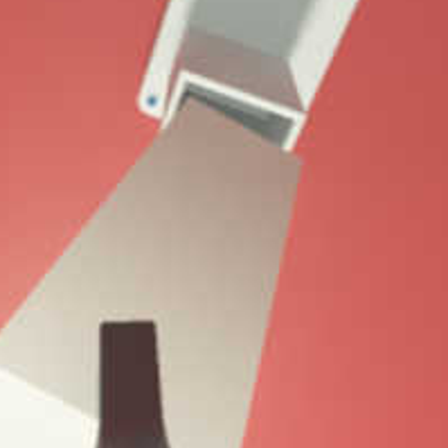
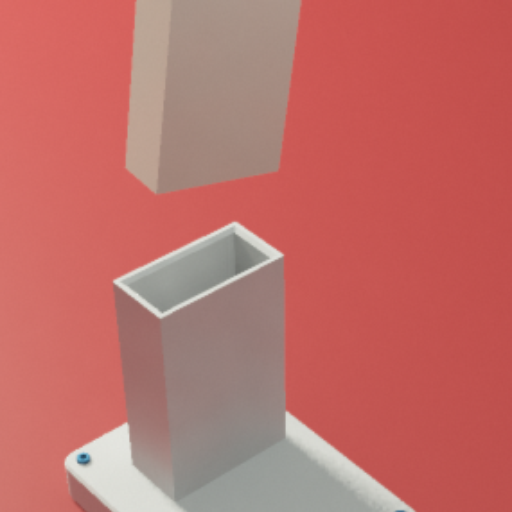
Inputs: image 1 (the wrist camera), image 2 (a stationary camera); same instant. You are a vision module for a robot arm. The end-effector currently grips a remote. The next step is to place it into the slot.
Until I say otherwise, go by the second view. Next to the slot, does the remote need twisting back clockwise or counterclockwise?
counterclockwise
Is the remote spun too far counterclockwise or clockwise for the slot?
Clockwise
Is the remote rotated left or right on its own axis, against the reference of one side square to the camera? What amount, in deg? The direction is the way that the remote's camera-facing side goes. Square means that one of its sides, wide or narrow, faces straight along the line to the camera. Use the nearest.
Right, 35°
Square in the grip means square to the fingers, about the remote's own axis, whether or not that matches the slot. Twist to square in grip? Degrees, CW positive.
-23°
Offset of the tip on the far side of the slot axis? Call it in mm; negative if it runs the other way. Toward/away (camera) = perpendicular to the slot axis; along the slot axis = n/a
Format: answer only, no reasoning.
-1
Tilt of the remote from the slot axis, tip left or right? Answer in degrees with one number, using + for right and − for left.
-8
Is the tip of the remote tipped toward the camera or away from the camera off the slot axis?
Toward
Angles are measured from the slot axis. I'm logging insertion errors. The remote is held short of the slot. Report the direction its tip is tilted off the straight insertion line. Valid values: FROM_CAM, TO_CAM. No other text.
TO_CAM
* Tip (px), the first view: (233, 151)
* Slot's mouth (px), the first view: (232, 124)
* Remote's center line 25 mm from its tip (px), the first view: (219, 180)
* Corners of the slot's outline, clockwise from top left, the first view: (186, 80), (295, 120), (275, 166), (169, 128)
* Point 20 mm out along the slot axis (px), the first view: (233, 146)
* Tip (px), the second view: (202, 169)
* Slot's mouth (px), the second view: (199, 268)
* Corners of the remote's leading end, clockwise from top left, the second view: (125, 167), (246, 145), (278, 171), (156, 194)
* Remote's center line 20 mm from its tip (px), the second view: (210, 93)
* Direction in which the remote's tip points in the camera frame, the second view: [-0.13, 0.79, 0.59]
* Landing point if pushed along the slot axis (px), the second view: (208, 269)
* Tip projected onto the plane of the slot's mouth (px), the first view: (230, 116)
